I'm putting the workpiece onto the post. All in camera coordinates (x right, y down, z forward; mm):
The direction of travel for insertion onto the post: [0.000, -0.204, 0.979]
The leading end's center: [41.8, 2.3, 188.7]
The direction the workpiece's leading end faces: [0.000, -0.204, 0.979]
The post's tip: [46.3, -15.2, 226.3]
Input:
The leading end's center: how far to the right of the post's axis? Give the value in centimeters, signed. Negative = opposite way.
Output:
-0.45

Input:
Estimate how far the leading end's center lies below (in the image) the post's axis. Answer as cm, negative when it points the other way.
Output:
0.94

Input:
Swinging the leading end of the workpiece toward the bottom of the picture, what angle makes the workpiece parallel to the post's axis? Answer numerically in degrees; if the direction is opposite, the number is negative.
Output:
0.0
